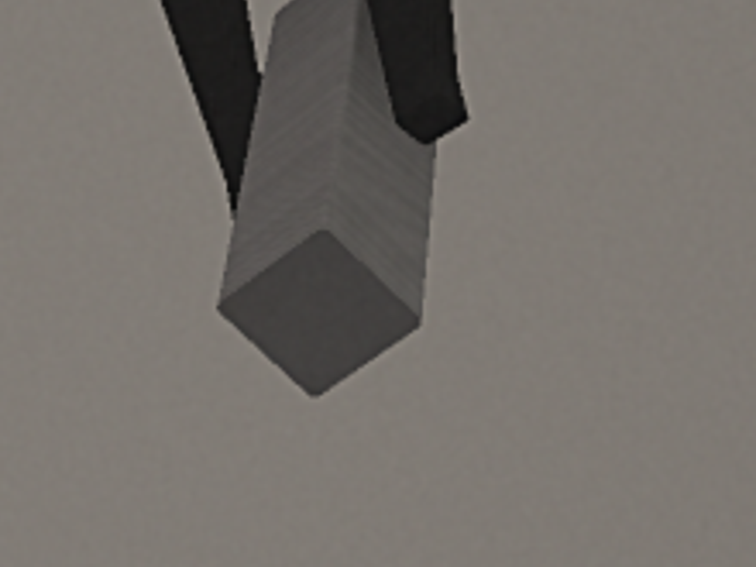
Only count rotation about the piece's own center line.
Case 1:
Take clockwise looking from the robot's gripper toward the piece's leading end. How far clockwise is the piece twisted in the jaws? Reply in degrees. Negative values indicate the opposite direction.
+6
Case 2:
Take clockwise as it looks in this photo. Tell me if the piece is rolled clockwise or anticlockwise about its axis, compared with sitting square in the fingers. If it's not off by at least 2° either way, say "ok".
anticlockwise
